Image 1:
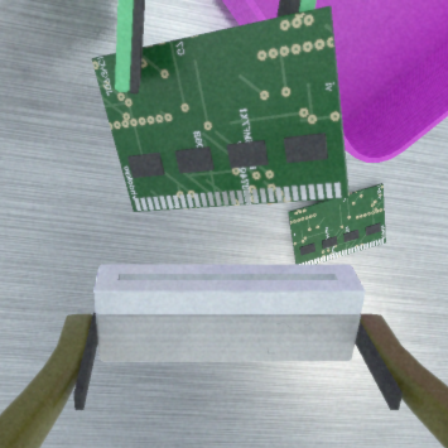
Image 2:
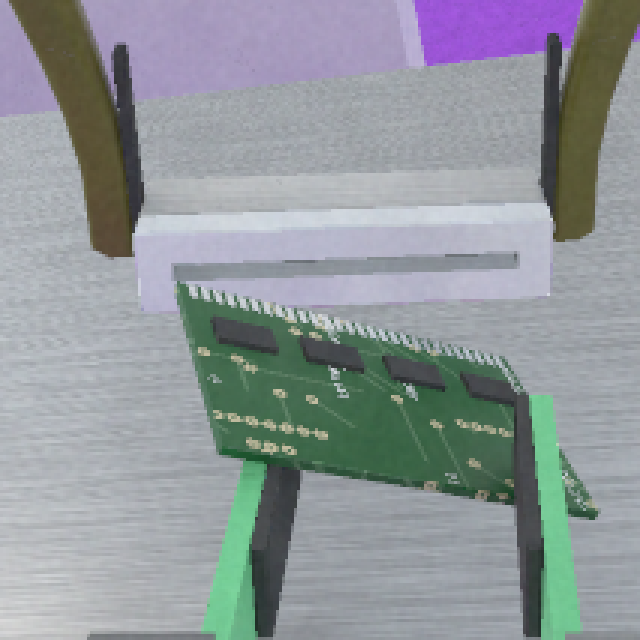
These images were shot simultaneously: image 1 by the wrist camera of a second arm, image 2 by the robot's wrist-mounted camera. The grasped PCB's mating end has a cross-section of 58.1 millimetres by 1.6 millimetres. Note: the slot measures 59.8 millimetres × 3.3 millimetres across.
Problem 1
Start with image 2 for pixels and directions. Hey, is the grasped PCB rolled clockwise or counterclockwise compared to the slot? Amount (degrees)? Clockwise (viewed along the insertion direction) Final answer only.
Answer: 25° clockwise
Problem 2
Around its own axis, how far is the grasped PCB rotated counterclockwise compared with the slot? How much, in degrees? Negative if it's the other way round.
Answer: -25
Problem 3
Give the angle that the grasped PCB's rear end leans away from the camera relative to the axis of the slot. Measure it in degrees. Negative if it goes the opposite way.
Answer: 4
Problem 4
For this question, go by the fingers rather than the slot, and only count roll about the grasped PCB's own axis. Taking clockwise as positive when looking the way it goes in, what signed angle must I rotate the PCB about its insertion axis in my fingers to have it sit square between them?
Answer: -26°
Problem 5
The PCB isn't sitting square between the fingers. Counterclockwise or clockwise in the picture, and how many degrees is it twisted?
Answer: Clockwise, 26°
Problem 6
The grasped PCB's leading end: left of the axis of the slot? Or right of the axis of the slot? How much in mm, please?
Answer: 0.0 mm
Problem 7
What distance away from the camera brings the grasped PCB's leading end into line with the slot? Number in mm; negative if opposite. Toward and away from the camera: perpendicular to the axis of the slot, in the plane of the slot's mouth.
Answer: 0.5
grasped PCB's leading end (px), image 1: (232, 204)
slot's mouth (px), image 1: (227, 277)
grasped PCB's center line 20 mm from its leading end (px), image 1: (216, 126)
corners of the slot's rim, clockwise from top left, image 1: (119, 274), (335, 274), (338, 280), (118, 280)
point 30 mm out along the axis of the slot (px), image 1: (233, 171)
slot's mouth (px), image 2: (347, 266)
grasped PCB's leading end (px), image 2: (348, 325)
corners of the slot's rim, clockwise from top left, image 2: (171, 265), (518, 252), (518, 268), (173, 281)
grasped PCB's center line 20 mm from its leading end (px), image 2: (382, 397)
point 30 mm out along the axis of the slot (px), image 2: (349, 356)
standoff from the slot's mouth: 21.3 mm
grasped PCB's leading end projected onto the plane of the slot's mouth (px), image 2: (347, 264)
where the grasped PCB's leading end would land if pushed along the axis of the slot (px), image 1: (227, 277)
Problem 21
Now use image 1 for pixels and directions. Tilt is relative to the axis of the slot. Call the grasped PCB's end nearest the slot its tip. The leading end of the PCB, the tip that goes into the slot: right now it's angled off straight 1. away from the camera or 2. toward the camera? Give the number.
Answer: 2
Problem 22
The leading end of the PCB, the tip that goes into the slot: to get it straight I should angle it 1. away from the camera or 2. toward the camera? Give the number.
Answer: 1
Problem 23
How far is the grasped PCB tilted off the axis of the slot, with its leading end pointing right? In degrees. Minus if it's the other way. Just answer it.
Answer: 14
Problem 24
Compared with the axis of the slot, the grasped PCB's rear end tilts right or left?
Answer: left
